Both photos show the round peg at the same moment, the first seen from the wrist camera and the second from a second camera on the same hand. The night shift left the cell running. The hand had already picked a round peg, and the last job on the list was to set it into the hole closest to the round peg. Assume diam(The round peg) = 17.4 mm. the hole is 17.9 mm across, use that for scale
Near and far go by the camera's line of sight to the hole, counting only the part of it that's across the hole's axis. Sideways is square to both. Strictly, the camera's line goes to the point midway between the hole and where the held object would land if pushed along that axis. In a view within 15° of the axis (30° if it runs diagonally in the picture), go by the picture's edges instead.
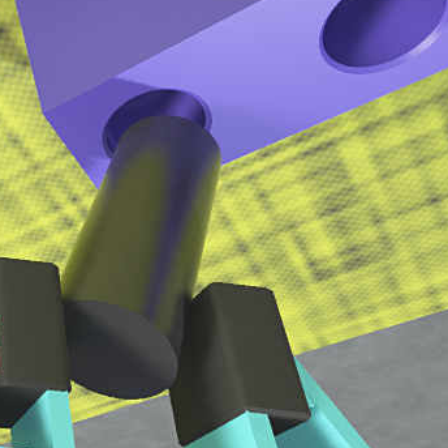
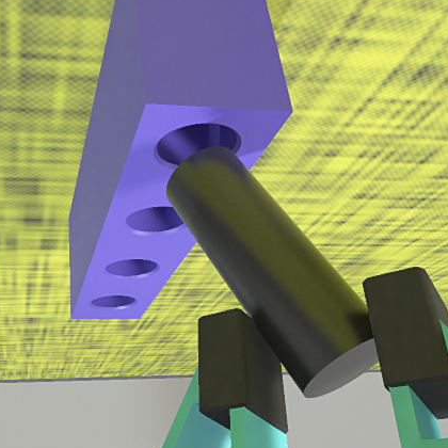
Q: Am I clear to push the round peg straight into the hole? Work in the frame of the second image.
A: No. Tilt the round peg's back end 23.4 degrees left and 11.0 degrees away from the camera, pivoting on its leading end. Then guide it straight in.
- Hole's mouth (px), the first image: [156, 131]
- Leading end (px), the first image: [167, 157]
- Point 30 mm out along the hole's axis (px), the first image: [208, 250]
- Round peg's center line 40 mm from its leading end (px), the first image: [118, 308]
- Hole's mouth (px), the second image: [197, 148]
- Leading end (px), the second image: [201, 178]
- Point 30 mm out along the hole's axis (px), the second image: [215, 275]
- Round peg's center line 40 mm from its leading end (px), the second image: [317, 326]
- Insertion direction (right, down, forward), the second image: [-0.05, -0.89, 0.45]
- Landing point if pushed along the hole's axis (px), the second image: [197, 148]
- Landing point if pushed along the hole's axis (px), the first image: [155, 131]
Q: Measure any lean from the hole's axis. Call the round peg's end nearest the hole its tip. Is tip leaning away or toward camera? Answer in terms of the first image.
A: away
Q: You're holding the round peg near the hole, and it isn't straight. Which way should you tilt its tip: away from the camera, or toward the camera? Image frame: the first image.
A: toward
